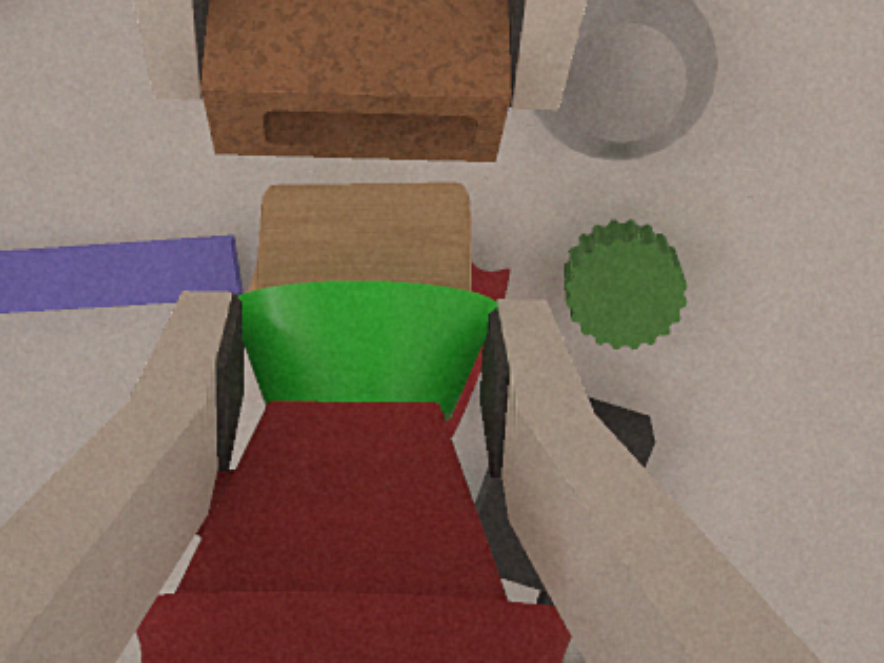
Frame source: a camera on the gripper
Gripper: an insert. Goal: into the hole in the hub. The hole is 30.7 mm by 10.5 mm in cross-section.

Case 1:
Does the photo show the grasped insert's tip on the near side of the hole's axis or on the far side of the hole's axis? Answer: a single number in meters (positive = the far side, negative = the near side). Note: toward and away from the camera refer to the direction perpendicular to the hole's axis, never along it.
0.0031
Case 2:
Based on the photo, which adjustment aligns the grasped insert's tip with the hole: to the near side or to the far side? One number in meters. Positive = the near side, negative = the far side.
0.0031
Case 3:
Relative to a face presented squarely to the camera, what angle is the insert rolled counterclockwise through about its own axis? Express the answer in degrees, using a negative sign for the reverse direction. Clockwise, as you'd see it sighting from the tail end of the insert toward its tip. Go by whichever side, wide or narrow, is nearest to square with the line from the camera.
7.3
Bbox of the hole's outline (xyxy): [261, 110, 479, 150]
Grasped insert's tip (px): (367, 195)
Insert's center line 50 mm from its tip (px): (353, 556)
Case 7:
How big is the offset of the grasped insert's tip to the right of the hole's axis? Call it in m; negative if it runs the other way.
-0.0001
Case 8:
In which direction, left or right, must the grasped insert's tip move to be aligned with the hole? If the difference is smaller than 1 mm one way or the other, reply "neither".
neither
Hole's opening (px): (369, 130)
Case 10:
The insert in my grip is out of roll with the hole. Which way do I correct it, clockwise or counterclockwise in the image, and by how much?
Clockwise, by 7.1°.
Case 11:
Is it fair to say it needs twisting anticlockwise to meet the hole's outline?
No
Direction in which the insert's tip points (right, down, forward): [0.03, -0.91, 0.41]
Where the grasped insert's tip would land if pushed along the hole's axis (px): (369, 140)
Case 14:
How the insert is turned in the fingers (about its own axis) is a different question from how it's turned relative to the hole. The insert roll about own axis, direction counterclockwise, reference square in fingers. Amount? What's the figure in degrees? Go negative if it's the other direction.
7.1
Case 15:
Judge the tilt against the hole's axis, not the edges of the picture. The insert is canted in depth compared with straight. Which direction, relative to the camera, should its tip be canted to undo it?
Away from the camera
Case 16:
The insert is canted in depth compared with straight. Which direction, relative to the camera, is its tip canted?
Toward the camera
